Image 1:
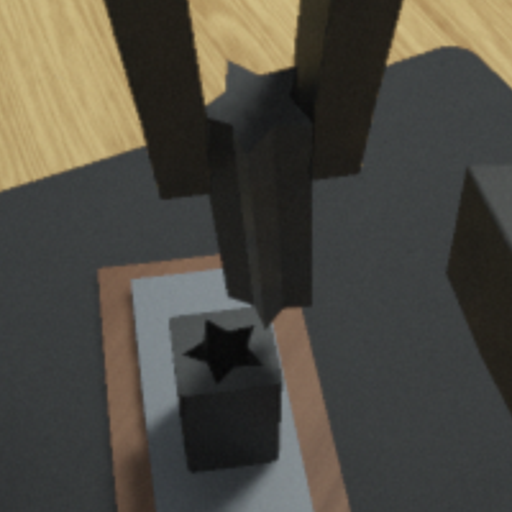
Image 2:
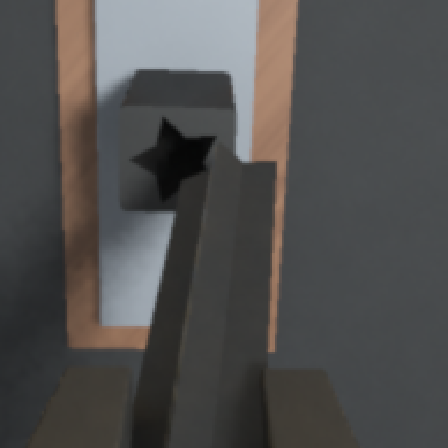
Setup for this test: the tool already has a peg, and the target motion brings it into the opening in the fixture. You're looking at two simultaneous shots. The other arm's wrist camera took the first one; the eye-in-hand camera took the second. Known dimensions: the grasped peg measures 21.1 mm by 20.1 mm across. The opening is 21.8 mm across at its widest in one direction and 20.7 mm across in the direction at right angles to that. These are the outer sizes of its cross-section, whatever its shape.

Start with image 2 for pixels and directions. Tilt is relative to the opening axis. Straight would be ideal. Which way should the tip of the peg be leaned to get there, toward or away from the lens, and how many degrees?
Away from the lens, 14°
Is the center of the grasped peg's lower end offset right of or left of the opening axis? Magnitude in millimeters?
Right, 12.6 mm
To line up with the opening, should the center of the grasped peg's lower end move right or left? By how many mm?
Left, 12.6 mm
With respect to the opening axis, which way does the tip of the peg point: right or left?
Right
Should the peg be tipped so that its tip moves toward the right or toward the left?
Its tip should move toward the left.
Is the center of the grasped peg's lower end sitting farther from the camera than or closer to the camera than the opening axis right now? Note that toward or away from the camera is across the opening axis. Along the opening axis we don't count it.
Closer
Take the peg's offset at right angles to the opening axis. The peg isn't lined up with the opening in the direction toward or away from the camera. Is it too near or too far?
Too near
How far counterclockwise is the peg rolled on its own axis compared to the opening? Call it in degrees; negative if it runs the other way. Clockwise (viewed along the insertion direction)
0
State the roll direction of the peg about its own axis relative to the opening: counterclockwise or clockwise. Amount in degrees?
0°
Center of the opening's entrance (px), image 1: (224, 349)
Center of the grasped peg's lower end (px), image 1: (271, 289)
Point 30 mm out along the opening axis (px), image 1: (221, 280)
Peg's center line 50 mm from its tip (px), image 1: (263, 195)
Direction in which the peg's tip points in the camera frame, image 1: [0.09, 0.63, 0.77]
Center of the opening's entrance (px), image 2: (177, 161)
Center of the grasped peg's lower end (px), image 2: (233, 184)
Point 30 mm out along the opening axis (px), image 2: (172, 204)
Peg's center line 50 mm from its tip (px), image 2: (213, 344)
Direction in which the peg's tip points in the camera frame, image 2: [0.04, -0.58, 0.82]
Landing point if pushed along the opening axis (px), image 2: (230, 155)
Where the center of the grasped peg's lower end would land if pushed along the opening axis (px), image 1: (270, 337)
